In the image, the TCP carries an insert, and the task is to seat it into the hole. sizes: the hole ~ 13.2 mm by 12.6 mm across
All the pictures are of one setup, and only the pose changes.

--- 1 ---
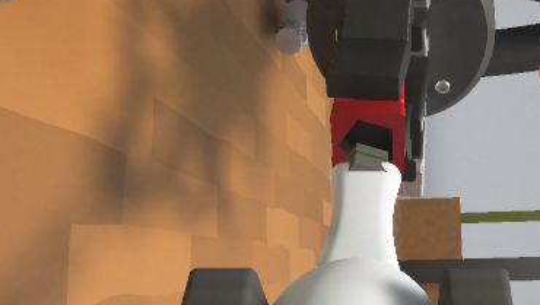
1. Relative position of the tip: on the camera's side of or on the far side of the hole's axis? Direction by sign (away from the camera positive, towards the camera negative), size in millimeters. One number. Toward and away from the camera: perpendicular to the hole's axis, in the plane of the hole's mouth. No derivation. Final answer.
0.0
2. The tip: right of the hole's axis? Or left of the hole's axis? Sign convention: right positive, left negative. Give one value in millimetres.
0.0
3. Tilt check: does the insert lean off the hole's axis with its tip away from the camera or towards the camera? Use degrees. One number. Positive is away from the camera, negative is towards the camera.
0

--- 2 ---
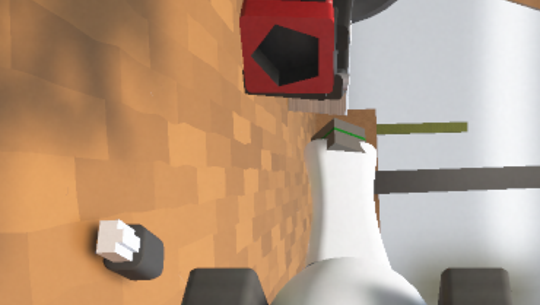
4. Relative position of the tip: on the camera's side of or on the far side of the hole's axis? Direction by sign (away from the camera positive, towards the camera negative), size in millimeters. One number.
+18.4
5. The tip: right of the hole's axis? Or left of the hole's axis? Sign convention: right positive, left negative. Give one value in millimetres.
+9.6
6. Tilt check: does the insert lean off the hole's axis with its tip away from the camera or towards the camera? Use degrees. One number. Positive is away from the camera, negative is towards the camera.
0

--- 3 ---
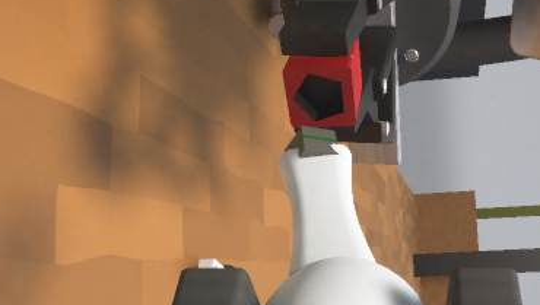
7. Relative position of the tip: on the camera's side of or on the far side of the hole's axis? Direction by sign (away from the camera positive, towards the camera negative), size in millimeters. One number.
-1.2
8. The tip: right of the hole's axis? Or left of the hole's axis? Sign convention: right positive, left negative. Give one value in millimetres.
+1.4
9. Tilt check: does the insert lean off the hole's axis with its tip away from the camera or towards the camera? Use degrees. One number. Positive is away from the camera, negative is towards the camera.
-3

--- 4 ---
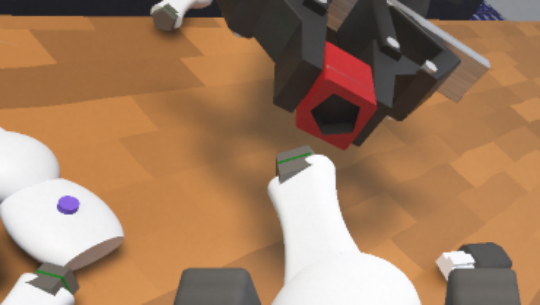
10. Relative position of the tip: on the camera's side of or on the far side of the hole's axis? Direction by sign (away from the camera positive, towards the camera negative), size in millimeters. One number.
-5.4
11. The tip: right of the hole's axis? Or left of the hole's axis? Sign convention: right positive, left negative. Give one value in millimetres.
-8.9
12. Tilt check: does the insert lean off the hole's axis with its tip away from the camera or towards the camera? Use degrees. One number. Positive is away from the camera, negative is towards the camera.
+4

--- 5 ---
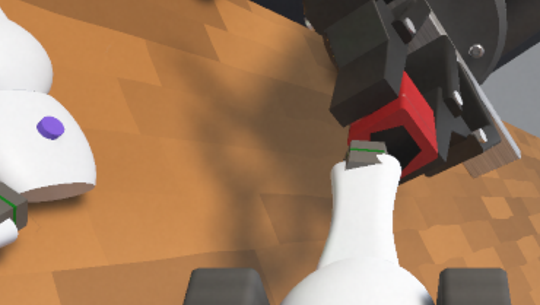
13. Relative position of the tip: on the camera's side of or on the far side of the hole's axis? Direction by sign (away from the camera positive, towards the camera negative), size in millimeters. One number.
-4.8
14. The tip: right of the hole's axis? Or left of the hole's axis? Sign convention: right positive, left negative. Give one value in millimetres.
-5.8
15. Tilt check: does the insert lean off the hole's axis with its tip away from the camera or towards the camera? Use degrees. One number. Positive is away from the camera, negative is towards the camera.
-2

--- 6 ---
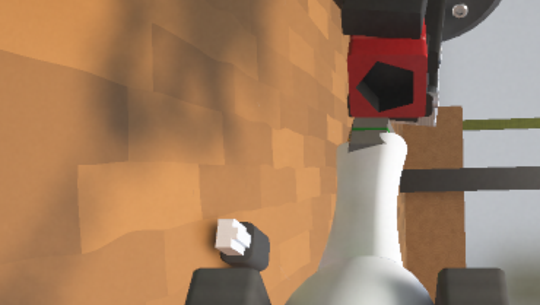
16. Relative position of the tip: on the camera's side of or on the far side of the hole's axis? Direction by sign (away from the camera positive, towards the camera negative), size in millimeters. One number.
+5.1
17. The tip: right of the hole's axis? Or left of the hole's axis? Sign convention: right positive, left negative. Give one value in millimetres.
-2.8
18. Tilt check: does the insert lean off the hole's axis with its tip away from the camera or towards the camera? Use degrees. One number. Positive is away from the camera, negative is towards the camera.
-1

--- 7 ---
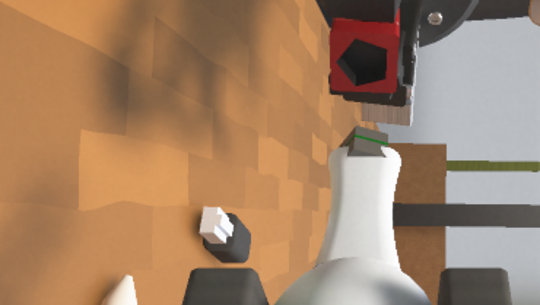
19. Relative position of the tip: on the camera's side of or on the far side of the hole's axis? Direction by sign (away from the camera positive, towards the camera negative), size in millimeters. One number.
+4.2
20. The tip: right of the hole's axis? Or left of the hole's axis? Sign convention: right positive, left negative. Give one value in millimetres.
+2.2
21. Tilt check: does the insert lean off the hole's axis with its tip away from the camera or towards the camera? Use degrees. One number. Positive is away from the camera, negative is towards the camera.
-1

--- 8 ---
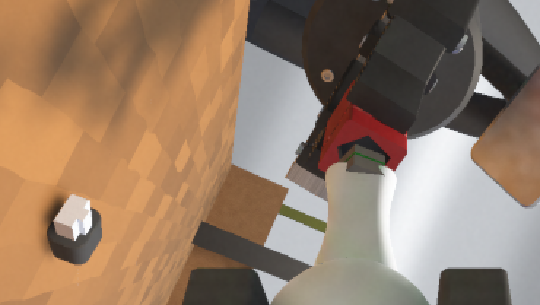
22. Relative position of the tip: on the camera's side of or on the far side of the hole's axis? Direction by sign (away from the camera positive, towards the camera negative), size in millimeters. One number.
-6.0
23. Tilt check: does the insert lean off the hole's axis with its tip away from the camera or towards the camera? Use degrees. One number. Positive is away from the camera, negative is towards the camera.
+1
